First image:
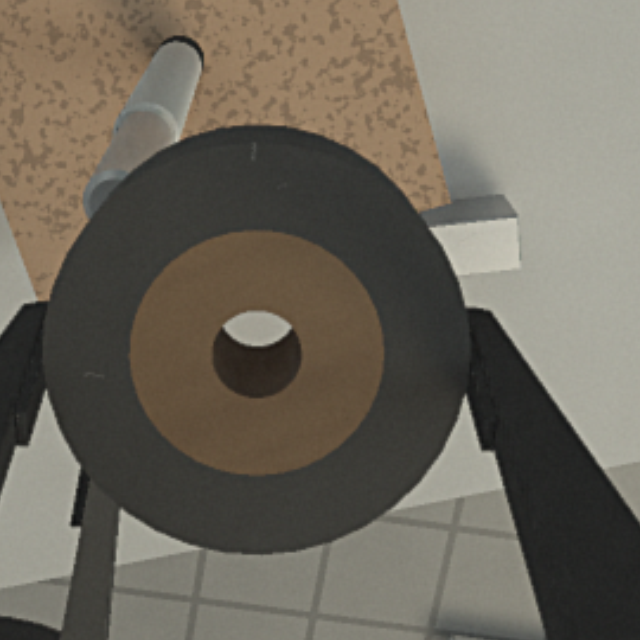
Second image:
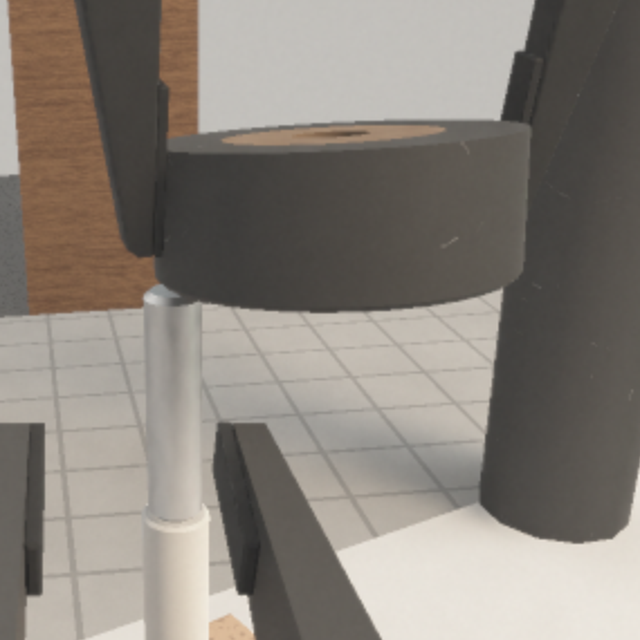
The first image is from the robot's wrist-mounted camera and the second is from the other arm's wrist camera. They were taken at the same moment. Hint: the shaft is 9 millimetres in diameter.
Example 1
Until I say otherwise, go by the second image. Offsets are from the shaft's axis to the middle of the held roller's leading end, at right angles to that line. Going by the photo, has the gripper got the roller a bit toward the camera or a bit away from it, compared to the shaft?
A bit toward the camera, 5 mm.

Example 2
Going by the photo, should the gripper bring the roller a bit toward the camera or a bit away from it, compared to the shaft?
A bit away from the camera, 5 mm.

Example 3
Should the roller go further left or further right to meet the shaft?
left

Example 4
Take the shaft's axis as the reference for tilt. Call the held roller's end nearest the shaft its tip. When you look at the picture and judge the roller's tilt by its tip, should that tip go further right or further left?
The tip should go further left.

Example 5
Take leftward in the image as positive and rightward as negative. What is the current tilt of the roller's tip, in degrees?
-2°

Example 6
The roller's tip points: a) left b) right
b

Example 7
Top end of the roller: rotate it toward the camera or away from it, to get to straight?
Toward

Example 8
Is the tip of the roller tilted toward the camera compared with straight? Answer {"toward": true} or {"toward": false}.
{"toward": true}
